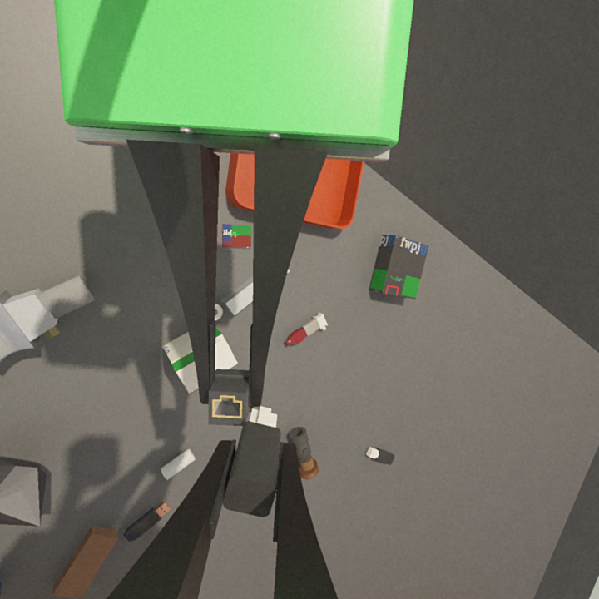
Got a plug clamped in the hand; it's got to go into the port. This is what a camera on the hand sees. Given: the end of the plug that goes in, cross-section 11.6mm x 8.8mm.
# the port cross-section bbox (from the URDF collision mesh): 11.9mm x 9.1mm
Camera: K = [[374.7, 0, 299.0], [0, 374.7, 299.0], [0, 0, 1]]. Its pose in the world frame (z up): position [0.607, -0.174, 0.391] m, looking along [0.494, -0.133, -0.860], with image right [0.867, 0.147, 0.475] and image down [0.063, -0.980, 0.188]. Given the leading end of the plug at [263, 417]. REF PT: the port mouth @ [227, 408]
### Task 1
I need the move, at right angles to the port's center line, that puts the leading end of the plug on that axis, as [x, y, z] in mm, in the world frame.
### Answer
[-15.0, 1.8, -7.8]

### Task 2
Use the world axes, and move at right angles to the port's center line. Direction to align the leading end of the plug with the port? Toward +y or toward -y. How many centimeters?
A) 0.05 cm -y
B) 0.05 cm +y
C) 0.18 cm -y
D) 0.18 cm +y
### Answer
D

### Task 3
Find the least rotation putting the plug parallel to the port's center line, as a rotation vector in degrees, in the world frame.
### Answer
[-3, 0, -2]

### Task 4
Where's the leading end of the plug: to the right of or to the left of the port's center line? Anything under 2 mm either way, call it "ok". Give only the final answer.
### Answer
right

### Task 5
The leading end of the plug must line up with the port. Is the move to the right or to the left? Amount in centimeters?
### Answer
left, 1.70 cm

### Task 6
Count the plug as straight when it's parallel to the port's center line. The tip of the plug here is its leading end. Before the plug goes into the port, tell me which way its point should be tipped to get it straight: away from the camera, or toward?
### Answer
Away

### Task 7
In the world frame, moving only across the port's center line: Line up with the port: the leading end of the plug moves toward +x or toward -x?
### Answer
-x

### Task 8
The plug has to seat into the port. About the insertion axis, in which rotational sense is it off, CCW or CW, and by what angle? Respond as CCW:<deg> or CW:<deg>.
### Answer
CW:12

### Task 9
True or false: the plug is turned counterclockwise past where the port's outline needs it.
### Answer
False
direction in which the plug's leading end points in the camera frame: [0.00, -0.24, 0.97]

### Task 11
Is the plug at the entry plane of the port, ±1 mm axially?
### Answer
yes
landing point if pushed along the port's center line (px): [263, 417]
